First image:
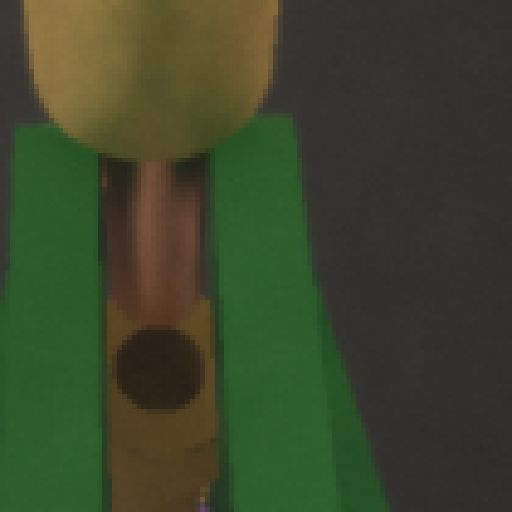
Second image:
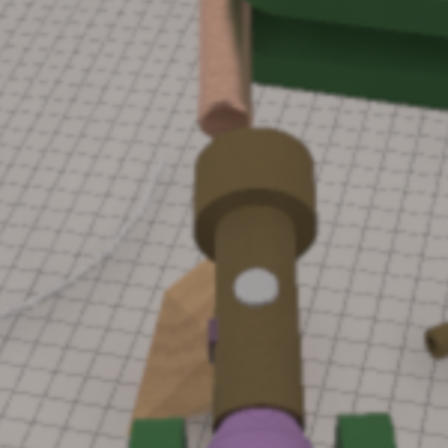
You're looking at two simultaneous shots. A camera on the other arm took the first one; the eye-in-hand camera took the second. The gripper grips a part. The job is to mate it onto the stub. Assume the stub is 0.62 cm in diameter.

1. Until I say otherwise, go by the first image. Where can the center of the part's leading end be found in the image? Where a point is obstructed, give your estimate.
(159, 368)

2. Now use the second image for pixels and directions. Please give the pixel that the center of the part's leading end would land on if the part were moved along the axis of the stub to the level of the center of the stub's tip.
(253, 126)

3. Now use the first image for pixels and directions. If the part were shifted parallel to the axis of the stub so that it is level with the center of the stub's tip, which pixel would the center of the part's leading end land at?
(159, 330)

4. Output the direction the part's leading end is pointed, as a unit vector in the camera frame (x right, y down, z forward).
[-0.03, -0.50, -0.87]

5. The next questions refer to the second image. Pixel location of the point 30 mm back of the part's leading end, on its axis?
(258, 406)

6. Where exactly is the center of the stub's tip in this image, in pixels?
(225, 124)

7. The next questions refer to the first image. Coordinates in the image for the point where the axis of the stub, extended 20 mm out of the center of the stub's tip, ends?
(158, 403)

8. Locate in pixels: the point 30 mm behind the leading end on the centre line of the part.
(147, 508)

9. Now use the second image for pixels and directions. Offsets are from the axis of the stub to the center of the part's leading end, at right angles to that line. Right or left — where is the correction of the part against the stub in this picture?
Left

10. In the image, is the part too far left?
No

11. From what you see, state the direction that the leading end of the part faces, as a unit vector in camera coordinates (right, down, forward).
[0.02, -0.89, 0.46]

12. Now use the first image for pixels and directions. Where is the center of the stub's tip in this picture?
(156, 289)

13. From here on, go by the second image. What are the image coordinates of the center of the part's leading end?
(253, 170)

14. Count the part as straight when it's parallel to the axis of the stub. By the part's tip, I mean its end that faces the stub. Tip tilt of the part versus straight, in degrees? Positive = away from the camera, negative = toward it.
+2°

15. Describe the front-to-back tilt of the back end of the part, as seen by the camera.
Leaning toward the camera
